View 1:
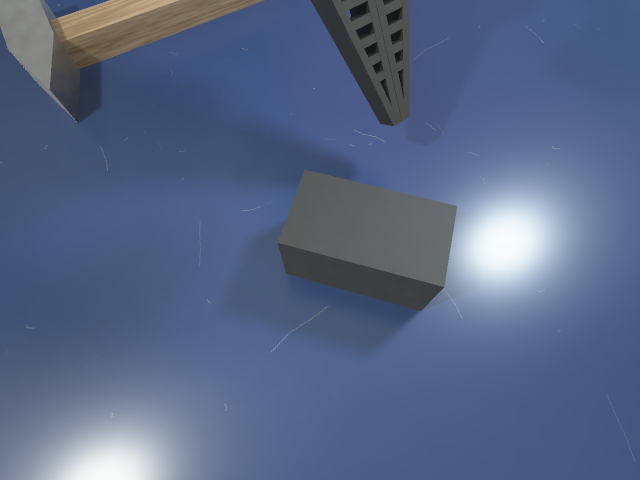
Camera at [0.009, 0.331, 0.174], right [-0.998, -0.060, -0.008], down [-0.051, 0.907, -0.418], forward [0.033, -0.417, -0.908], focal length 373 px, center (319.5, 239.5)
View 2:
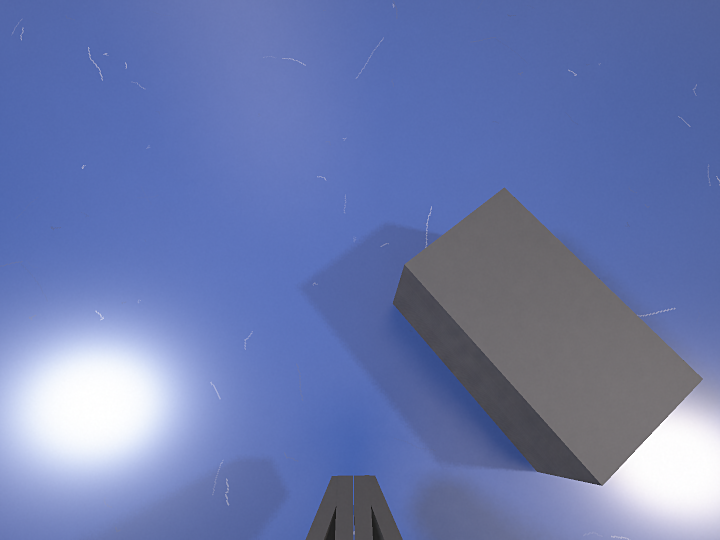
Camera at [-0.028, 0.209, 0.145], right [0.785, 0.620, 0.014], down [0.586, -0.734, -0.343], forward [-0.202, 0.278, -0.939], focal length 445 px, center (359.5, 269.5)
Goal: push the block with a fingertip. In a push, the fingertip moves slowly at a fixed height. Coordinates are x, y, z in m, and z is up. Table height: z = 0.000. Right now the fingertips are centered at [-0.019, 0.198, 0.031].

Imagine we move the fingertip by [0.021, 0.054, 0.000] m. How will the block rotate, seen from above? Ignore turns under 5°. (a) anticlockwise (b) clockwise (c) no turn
a

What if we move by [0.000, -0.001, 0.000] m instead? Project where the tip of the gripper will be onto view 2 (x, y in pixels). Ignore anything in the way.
[351, 498]

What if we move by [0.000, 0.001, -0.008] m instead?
[355, 488]
